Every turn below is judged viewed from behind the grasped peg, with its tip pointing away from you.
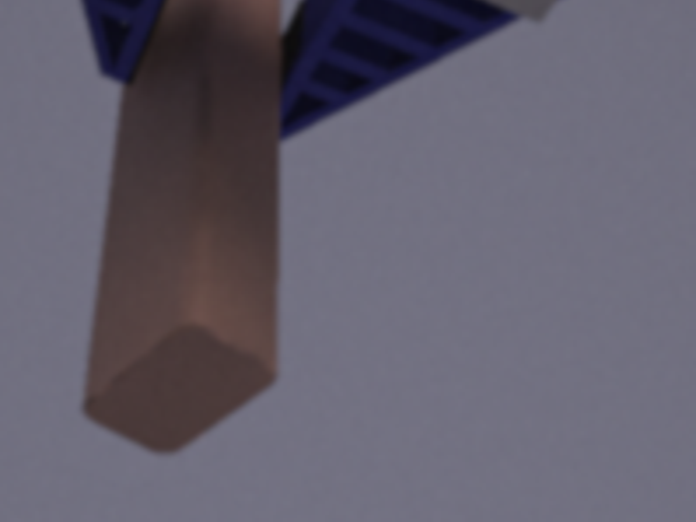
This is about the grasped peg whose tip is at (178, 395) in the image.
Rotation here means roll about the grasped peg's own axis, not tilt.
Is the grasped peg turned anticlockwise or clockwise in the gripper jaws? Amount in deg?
anticlockwise, 19°
